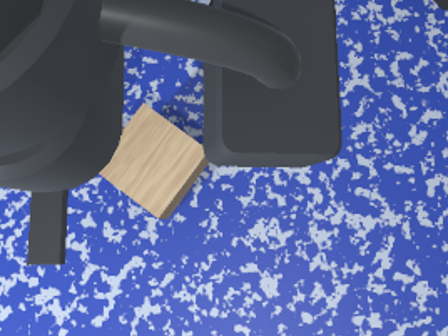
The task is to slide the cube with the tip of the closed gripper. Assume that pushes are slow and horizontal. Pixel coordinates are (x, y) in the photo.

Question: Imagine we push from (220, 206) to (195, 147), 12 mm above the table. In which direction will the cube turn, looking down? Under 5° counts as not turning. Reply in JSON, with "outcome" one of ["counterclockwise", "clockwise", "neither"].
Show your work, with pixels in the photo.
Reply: In the photo, it goes mostly up.
The center of mass is at (156, 163).
The push's line passes right of the center of mass.
Pushing up, right of the center of mass, turns it counterclockwise.
Answer: {"outcome": "counterclockwise"}
